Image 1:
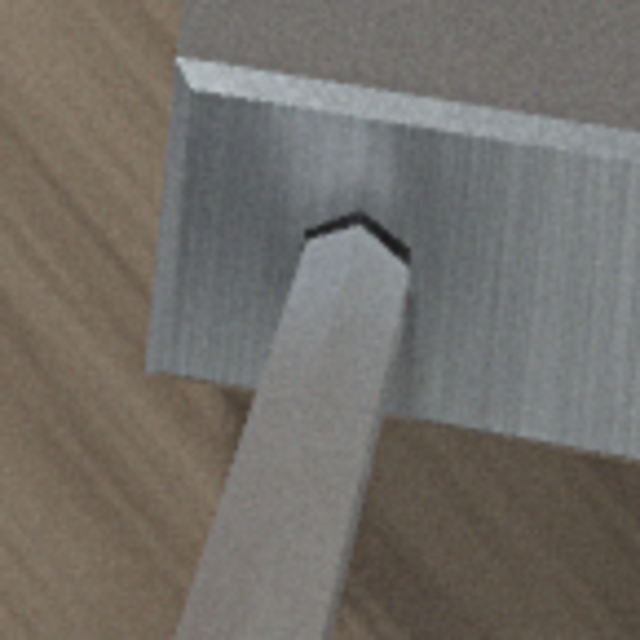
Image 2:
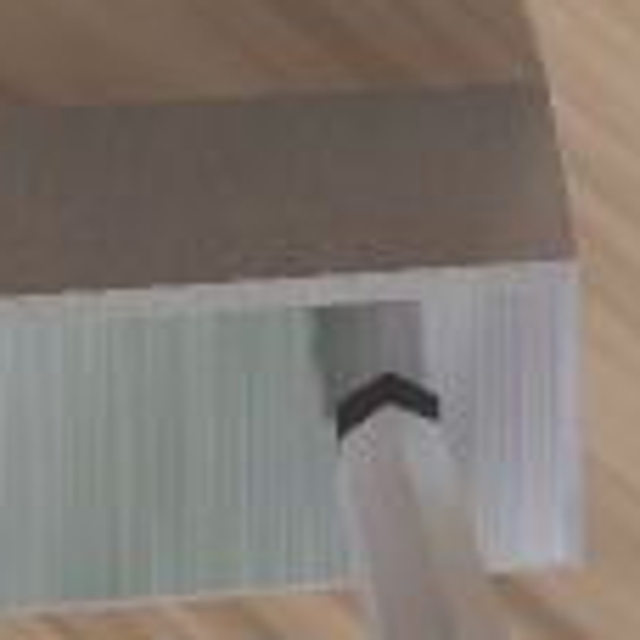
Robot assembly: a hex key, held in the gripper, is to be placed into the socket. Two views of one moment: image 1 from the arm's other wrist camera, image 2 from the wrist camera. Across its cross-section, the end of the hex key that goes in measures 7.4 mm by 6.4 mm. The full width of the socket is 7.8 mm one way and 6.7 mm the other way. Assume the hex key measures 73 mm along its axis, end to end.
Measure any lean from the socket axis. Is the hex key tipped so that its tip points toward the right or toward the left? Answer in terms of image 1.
Its tip points toward the right.
